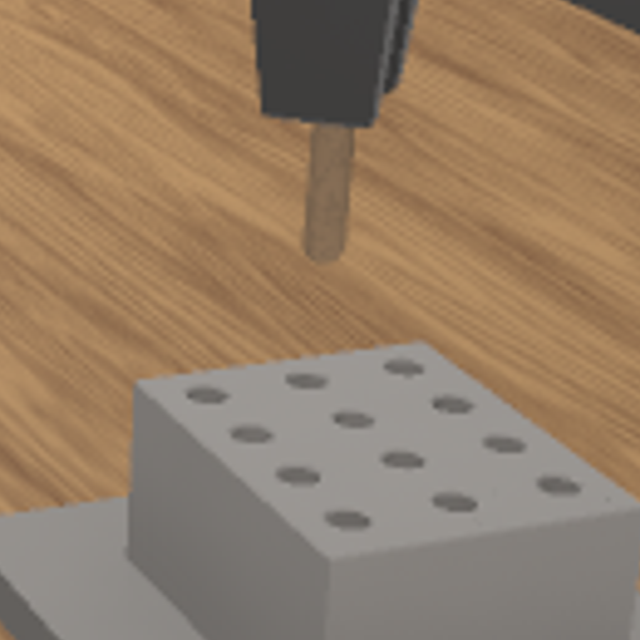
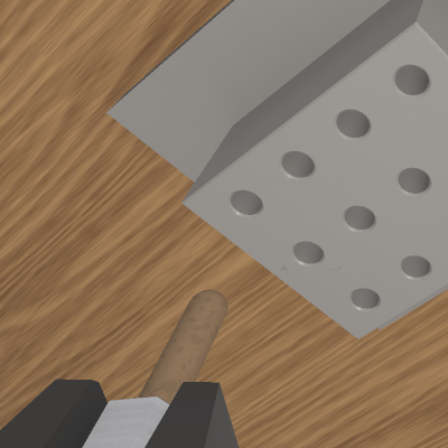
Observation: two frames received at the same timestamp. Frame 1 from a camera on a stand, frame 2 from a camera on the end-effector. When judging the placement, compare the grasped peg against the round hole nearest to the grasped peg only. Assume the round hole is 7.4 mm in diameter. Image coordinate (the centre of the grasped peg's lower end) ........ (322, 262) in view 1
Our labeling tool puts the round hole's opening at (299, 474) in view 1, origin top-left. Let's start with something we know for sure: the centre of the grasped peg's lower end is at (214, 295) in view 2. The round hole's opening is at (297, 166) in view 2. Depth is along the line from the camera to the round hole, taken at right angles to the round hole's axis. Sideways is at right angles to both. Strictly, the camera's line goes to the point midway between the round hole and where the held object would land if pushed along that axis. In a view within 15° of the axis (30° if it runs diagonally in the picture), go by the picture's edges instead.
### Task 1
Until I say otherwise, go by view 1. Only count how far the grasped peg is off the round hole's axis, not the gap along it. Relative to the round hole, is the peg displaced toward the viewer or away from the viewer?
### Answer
Toward the viewer

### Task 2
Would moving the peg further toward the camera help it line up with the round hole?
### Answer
No
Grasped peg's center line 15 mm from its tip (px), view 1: (329, 172)
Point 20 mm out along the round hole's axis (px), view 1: (307, 364)
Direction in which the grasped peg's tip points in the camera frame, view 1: [-0.04, 0.88, 0.47]
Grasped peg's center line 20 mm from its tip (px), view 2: (170, 383)
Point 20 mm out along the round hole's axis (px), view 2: (270, 220)
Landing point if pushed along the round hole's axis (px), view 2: (277, 172)
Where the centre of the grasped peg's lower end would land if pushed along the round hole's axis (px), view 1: (304, 487)
